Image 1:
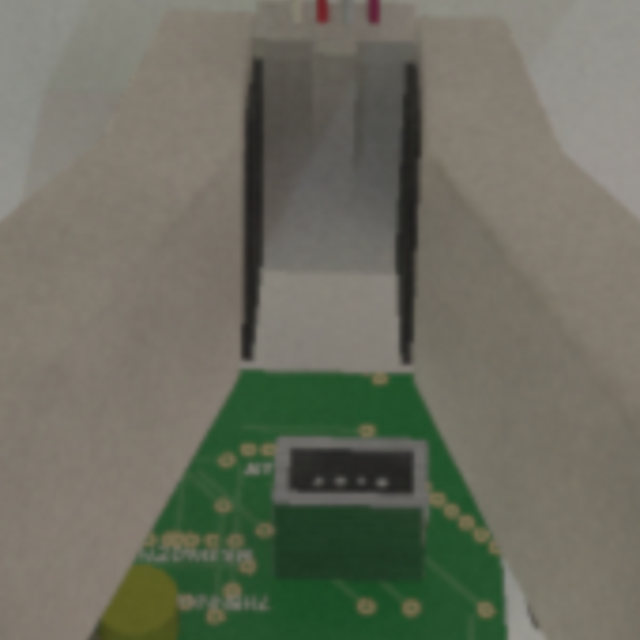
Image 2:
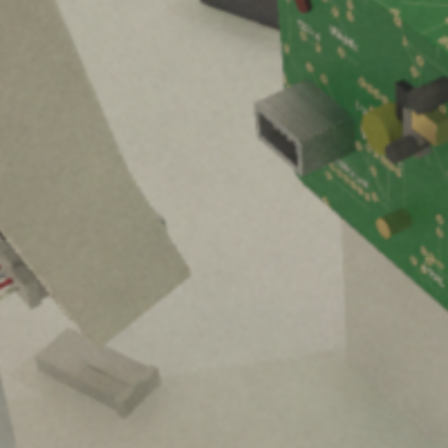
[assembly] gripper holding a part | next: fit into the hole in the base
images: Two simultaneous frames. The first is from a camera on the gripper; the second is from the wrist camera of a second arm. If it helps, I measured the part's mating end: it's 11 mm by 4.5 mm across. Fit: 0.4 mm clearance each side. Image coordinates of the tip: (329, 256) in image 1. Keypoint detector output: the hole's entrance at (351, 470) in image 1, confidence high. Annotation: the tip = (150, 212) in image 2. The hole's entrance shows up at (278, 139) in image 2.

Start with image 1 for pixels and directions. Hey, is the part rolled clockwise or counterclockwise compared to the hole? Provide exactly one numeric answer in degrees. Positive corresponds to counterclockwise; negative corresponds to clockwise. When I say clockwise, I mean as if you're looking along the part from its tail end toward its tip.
0

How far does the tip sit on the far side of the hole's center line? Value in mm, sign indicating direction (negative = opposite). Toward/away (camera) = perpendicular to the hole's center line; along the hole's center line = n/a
0.6

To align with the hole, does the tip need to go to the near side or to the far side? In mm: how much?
0.6 mm to the near side
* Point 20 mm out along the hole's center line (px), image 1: (357, 321)
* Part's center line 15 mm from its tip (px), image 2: (68, 249)
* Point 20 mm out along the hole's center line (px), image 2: (178, 184)
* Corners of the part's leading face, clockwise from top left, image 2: (131, 184), (166, 218), (169, 239), (134, 205)
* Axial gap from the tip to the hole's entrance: 27.2 mm
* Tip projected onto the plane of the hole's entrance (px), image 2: (286, 149)
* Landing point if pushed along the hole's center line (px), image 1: (324, 464)
